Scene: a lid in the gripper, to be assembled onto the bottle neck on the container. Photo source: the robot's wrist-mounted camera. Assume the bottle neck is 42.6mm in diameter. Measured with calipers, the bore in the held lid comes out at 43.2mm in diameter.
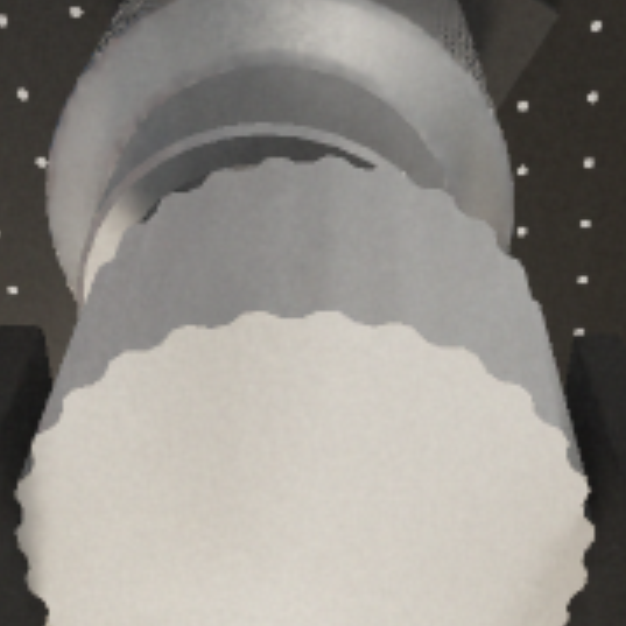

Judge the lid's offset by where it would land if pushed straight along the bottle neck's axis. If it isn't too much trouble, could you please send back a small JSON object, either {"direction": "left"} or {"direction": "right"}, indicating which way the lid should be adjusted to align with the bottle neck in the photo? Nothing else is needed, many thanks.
{"direction": "left"}
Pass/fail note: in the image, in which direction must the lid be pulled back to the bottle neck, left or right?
Left
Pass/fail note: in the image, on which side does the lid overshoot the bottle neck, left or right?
Right
